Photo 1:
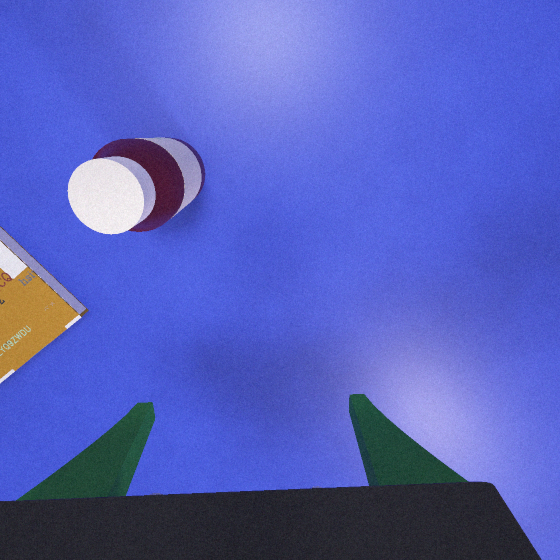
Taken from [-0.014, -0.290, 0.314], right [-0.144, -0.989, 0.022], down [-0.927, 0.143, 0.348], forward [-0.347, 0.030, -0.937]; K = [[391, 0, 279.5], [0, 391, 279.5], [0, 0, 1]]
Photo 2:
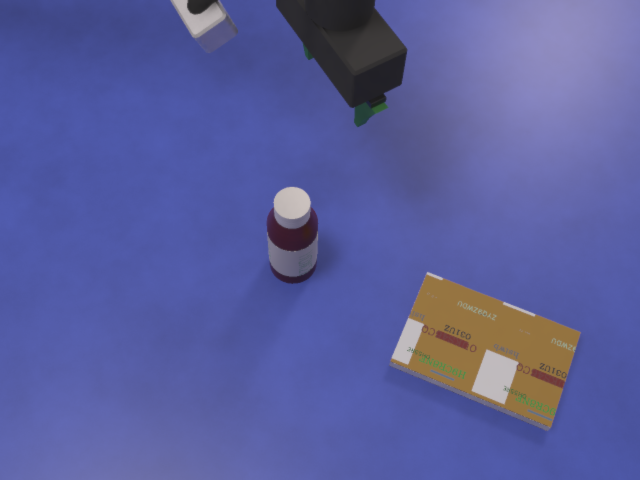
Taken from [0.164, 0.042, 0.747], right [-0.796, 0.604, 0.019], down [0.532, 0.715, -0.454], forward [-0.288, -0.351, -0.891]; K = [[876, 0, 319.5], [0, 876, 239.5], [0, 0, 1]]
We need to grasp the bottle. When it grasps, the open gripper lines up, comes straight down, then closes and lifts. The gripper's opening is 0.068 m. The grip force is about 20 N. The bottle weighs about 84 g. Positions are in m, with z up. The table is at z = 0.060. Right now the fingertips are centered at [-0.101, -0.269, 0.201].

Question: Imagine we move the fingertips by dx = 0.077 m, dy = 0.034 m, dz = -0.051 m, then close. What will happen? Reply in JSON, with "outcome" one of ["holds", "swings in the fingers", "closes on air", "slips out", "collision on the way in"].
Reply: {"outcome": "holds"}

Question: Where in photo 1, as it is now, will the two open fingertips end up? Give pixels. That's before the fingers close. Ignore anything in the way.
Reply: [59, 183] and [227, 178]
